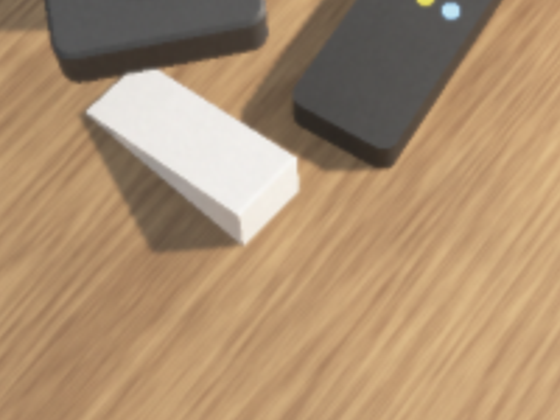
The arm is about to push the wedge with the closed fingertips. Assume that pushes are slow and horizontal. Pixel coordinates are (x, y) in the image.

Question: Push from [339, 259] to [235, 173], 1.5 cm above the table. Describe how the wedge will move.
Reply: It slides along with almost no turn.
